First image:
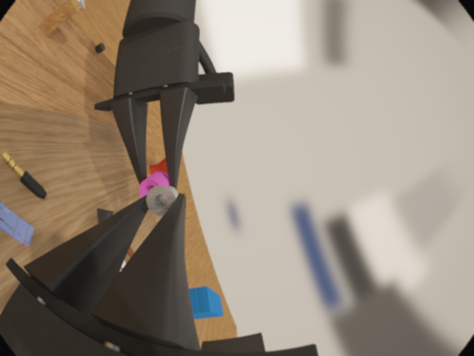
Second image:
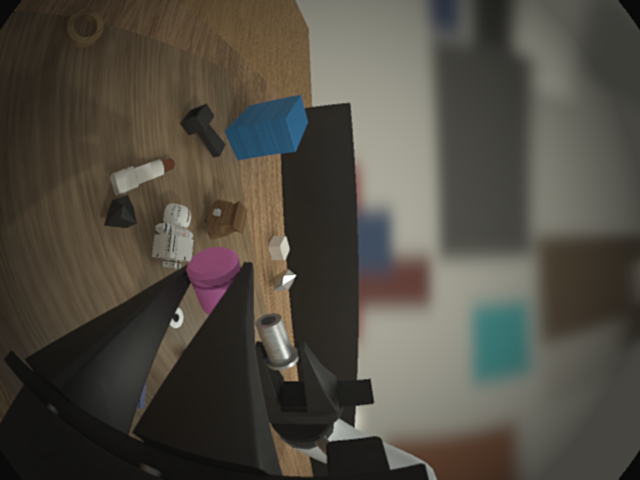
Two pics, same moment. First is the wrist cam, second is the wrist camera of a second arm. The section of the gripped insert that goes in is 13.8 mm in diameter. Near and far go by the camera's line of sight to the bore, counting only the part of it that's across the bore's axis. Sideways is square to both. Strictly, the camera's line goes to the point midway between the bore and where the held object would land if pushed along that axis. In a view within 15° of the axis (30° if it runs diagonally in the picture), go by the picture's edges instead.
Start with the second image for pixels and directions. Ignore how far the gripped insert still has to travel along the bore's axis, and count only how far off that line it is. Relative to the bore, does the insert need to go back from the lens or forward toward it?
Back from the lens, 12 mm.
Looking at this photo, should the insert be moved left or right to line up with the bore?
It should be moved left.
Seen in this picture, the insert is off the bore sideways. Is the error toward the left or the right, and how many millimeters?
Toward the right, 18 mm
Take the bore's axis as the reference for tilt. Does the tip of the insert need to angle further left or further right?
Further right
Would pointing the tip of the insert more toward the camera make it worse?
No
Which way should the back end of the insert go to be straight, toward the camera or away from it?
Away from the camera, by 19°.
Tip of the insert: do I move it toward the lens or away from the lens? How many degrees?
Toward the lens, 19°
